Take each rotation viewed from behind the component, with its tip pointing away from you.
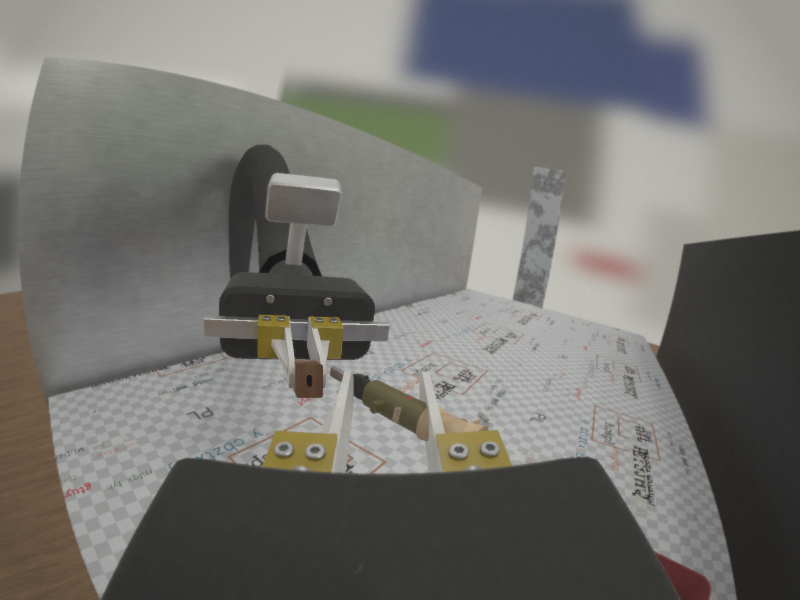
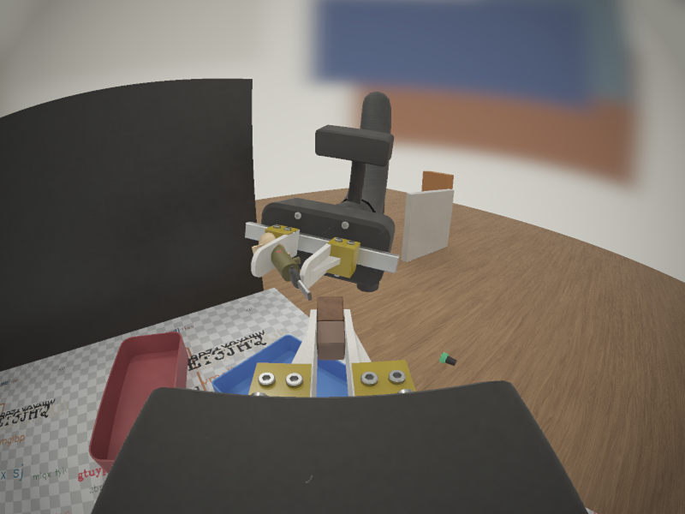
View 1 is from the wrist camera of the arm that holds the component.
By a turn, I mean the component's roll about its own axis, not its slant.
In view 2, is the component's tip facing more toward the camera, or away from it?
toward
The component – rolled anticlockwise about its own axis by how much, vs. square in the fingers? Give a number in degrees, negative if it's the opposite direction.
-13
